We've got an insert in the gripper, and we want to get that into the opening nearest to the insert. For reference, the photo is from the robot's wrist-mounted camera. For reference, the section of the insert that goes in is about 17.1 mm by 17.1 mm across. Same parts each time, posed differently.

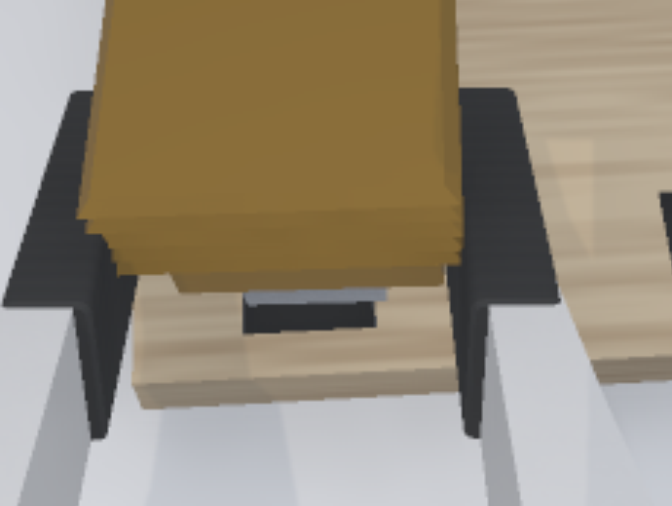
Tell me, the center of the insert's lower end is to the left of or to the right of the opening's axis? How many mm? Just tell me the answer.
right, 2 mm

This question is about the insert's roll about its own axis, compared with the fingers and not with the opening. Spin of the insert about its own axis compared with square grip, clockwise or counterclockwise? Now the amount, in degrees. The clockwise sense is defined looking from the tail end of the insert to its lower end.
clockwise, 1°

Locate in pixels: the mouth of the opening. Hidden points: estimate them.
[307, 269]

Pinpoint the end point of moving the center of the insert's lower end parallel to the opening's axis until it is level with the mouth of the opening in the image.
[321, 279]

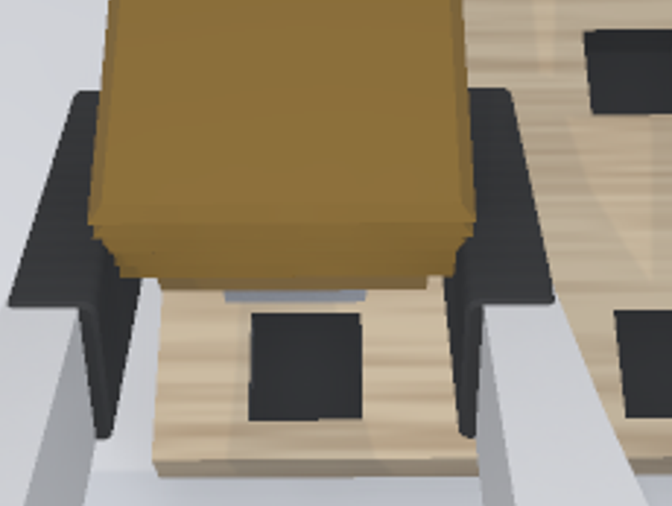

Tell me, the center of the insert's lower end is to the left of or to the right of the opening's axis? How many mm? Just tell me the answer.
0 mm

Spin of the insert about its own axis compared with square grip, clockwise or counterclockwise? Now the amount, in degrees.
0°

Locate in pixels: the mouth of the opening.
[305, 365]

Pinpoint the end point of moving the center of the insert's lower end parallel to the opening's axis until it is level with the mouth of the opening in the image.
[305, 365]

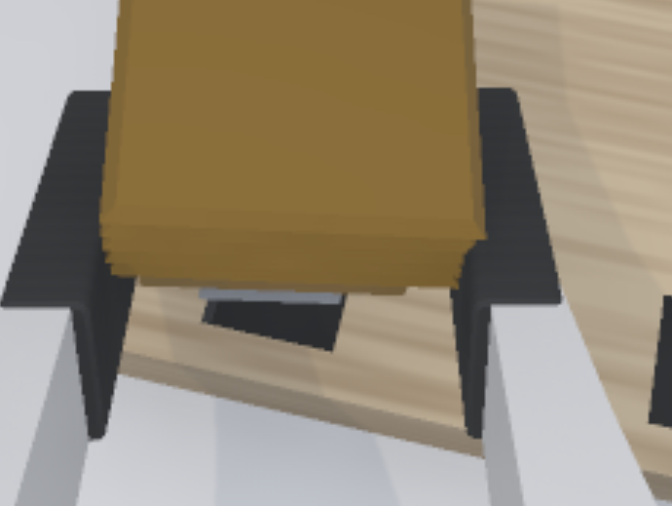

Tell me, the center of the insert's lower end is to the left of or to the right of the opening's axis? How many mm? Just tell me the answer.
left, 1 mm

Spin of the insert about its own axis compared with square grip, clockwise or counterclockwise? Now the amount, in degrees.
0°

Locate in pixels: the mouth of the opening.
[283, 275]

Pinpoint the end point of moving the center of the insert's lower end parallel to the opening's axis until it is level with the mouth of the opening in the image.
[273, 266]

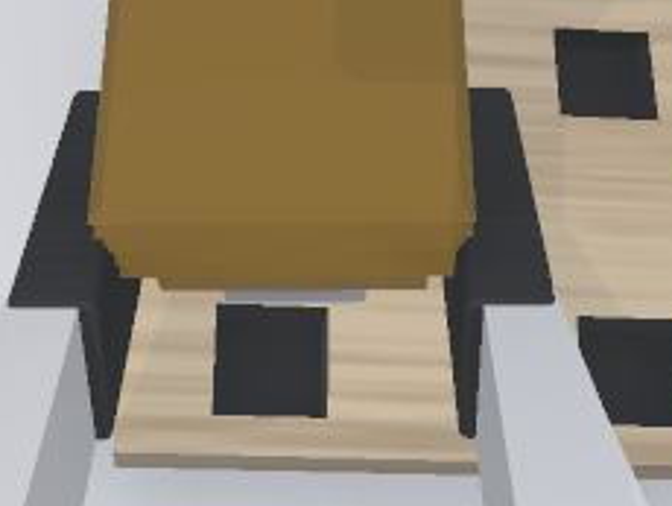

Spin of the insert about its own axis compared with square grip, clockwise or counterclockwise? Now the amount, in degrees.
0°

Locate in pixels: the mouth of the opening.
[271, 359]

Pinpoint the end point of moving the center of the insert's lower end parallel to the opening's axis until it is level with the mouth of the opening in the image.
[272, 342]

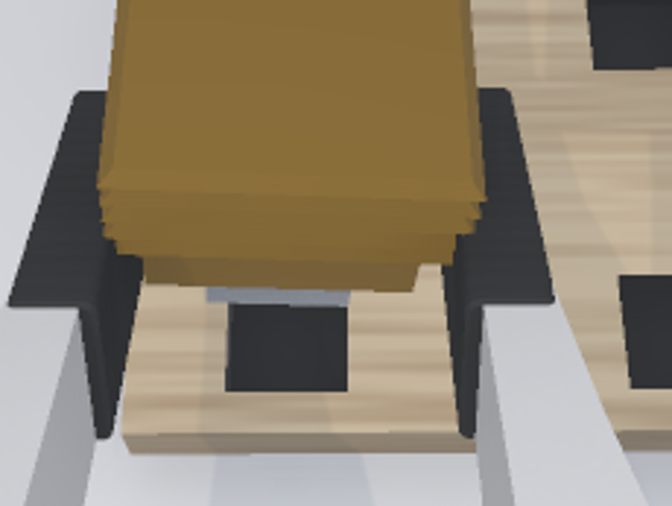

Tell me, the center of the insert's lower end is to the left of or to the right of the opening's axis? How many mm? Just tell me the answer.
0 mm

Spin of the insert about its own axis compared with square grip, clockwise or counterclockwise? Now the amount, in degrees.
0°

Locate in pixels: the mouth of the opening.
[287, 333]

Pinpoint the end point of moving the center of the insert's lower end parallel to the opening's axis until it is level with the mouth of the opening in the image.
[287, 333]

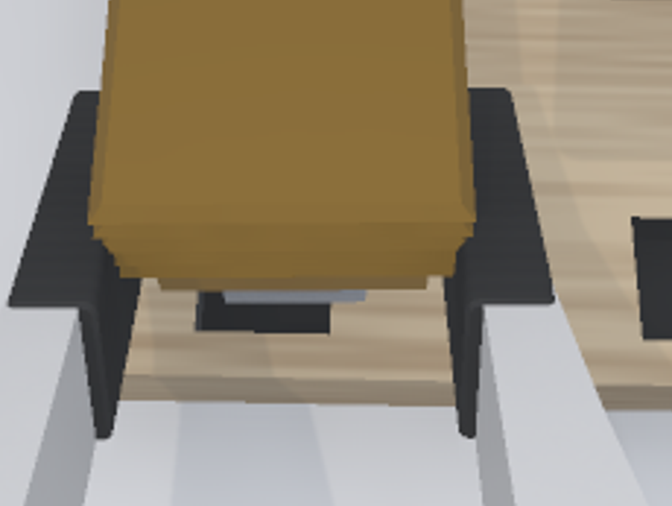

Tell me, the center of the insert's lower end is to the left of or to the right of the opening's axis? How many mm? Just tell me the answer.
right, 4 mm

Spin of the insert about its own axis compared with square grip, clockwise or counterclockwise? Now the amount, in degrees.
0°

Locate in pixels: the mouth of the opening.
[265, 270]

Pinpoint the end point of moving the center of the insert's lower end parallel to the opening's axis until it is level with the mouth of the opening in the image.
[298, 270]

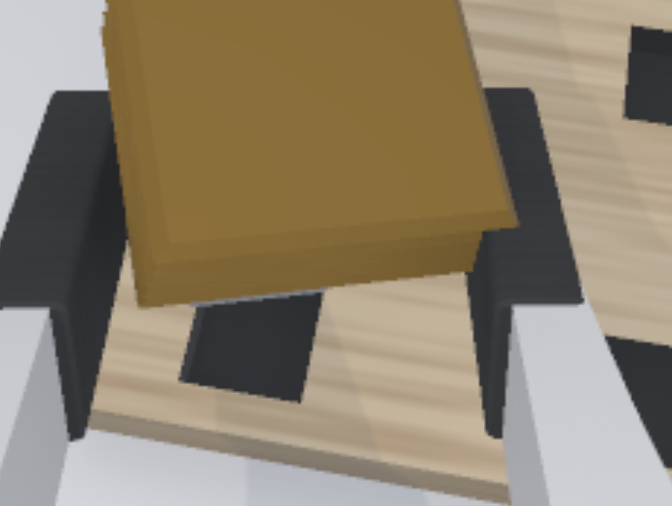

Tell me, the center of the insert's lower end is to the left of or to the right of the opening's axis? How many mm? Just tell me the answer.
right, 1 mm

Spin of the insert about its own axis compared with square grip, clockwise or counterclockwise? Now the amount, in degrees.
counterclockwise, 11°

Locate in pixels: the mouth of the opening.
[252, 333]

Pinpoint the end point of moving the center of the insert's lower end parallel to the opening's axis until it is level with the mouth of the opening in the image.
[257, 313]

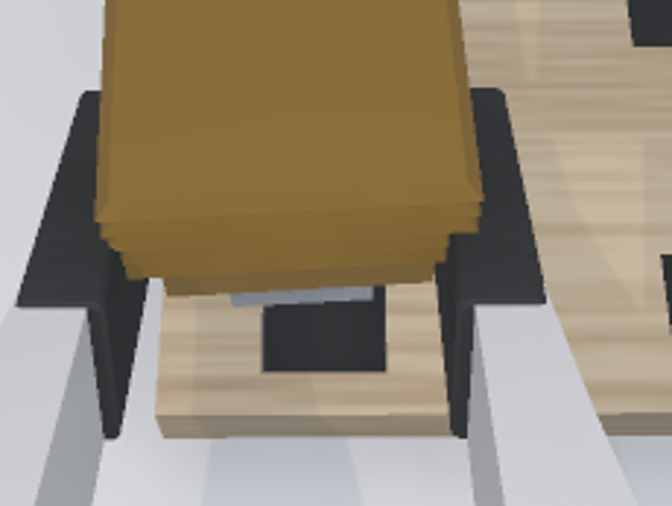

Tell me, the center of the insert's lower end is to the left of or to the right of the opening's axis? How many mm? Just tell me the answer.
left, 3 mm

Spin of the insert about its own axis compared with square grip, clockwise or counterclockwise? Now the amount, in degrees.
counterclockwise, 3°

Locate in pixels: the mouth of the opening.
[323, 313]

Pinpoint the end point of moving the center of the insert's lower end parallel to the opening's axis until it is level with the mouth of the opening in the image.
[305, 316]
